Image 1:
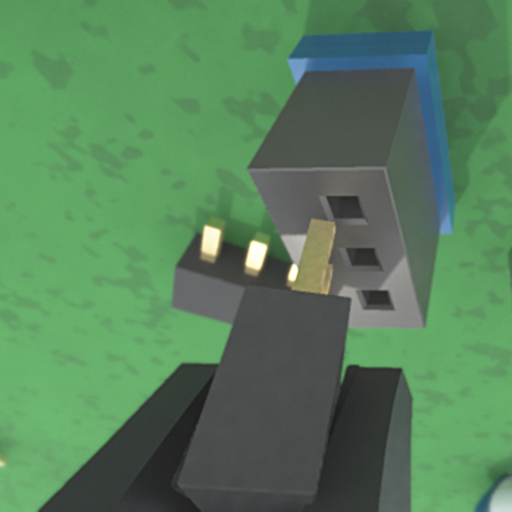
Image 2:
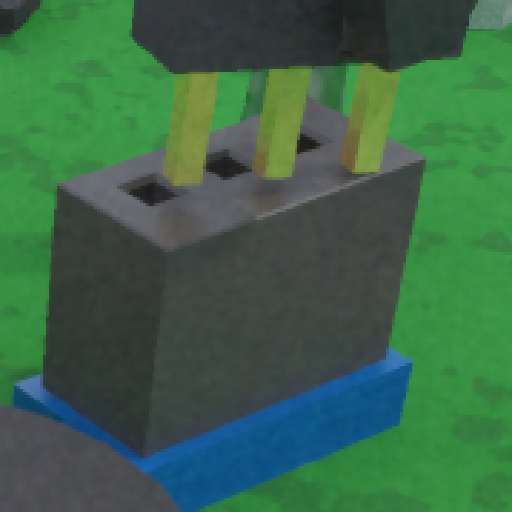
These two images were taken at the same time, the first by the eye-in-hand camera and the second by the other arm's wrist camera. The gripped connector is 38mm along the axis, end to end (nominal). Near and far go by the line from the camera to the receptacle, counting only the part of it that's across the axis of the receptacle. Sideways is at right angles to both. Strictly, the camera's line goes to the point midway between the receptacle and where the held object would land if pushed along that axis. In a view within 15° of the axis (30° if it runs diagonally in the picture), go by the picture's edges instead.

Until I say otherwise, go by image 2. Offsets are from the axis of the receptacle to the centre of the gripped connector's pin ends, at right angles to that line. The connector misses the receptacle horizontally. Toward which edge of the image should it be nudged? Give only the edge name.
left
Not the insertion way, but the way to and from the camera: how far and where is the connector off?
4.3 mm too close to the camera
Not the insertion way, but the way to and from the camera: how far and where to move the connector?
4.3 mm farther from the camera
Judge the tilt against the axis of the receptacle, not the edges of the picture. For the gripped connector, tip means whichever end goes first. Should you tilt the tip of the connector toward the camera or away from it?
away
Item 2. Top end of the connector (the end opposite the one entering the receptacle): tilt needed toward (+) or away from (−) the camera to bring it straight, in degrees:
6°
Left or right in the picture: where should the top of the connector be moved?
Left
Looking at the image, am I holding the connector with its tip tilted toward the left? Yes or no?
Yes
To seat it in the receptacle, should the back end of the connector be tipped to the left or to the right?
left
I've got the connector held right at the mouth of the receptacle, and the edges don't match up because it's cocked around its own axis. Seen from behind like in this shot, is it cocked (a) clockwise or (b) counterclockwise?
a
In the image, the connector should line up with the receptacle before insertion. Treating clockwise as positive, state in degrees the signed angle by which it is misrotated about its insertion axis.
+18°
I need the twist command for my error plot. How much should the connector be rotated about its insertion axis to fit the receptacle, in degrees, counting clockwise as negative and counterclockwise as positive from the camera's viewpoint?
18°
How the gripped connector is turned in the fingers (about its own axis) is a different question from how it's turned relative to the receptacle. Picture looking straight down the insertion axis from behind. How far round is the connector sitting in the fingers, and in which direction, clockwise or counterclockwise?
18° clockwise
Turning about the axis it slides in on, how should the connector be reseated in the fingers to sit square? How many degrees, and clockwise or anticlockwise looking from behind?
18 degrees anticlockwise
